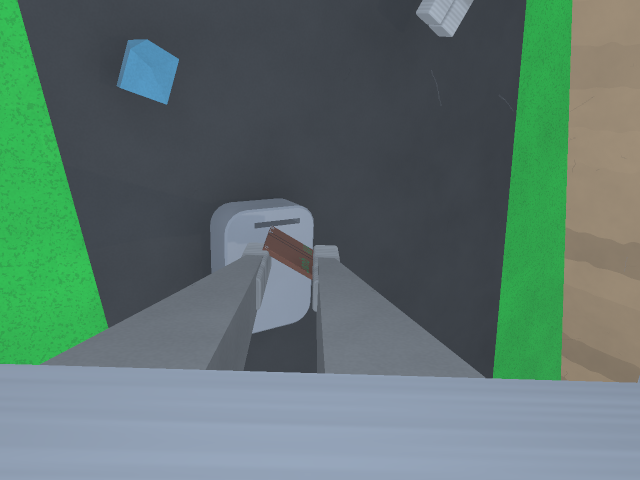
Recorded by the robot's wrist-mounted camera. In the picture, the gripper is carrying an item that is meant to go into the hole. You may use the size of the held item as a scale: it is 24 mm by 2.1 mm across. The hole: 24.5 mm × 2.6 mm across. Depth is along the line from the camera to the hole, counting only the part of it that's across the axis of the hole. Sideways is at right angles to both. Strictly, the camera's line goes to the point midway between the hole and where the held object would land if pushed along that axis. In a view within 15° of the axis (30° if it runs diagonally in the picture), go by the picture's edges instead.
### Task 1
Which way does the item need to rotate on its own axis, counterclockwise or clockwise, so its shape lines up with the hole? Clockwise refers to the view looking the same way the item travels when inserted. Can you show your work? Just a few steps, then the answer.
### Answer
Across its leading end, its midline runs from (270, 227) to (316, 254)
Matched to the hole, that would run from (267, 239) to (320, 241)
So it's rolled about 30° clockwise
Answer: counterclockwise
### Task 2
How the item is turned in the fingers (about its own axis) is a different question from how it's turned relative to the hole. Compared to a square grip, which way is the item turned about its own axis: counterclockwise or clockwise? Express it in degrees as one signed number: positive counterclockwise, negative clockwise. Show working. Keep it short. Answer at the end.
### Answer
Across its leading end, its midline runs from (270, 227) to (316, 254)
Square in the fingers, that would run from (267, 239) to (320, 241)
So it's rolled about 30° clockwise
Answer: -30
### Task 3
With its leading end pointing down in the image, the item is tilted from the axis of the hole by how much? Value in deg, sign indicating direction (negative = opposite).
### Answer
-15
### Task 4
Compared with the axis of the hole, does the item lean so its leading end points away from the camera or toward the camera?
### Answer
away
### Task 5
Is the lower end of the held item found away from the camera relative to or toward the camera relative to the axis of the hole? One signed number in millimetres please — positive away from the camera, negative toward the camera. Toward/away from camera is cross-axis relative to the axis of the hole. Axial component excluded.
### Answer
2.2
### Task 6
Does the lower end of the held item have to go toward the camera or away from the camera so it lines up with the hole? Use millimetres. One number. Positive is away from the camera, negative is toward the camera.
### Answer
-2.2
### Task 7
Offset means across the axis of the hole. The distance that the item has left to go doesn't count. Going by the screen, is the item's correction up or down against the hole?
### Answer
The correction is up on the screen.
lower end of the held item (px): (293, 240)
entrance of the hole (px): (277, 223)
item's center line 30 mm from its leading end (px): (290, 262)
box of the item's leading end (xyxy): [269, 225, 317, 255]
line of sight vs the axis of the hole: 32 degrees
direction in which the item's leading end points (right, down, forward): [-0.01, -0.29, 0.96]
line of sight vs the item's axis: 17 degrees
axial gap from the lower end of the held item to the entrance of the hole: 15.4 mm
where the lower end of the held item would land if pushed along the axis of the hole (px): (277, 232)
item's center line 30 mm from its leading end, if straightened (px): (331, 260)
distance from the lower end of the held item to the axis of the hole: 4.5 mm
